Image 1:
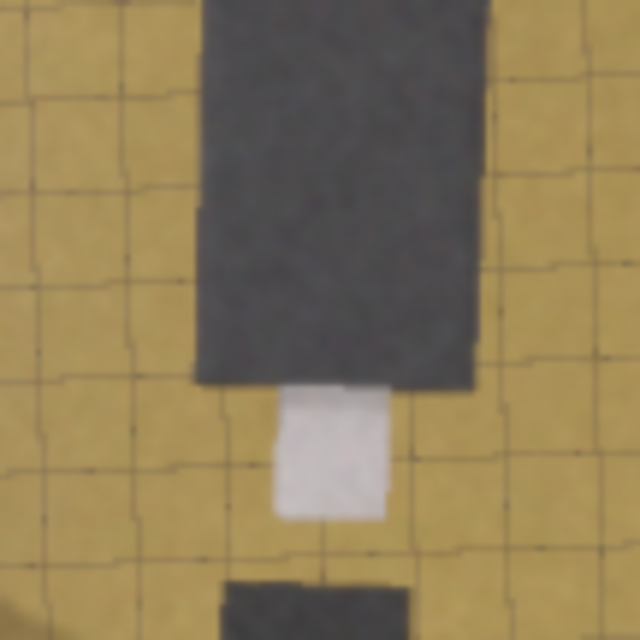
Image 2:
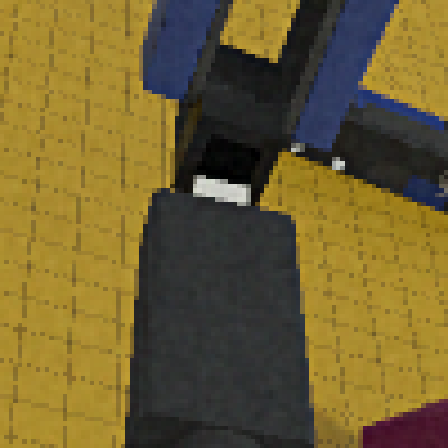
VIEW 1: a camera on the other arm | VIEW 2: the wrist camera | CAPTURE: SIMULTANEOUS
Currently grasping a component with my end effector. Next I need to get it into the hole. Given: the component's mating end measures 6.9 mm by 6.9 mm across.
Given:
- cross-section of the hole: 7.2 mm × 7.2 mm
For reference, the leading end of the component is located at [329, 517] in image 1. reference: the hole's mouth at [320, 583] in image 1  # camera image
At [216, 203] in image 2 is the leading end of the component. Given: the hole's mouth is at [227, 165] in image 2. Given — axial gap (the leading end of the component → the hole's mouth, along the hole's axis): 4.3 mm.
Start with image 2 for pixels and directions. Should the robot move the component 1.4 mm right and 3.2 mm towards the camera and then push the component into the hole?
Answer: No. Turn the component 7° clockwise, as seen from its tail end. Then make that move, and slide it straight in.
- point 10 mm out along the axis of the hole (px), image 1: [324, 427]
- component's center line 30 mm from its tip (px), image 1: [342, 47]
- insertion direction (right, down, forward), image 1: [-0.03, 0.99, 0.10]
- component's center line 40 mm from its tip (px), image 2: [218, 383]
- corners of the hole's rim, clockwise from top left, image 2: [211, 133], [263, 151], [243, 196], [192, 179]
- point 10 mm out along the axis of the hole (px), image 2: [227, 204]
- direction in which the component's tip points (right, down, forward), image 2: [-0.02, -0.54, 0.84]
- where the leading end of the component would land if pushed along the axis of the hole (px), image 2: [216, 186]
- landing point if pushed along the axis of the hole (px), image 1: [327, 583]
